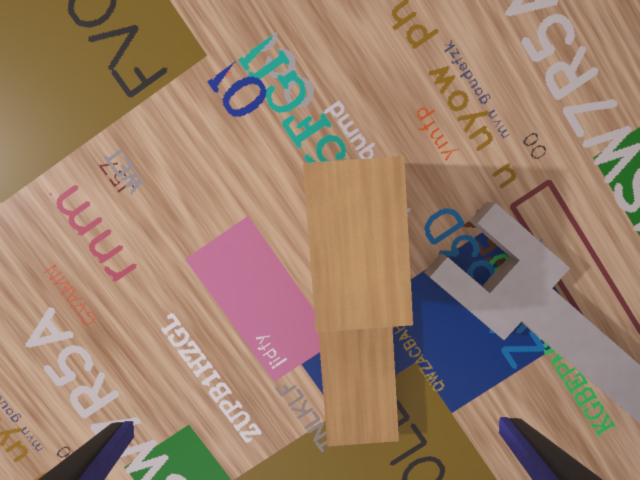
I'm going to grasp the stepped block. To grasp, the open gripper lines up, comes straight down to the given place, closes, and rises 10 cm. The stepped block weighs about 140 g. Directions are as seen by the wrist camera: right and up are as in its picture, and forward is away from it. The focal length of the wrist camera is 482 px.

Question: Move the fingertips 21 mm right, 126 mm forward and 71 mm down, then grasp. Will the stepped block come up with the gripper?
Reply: No.
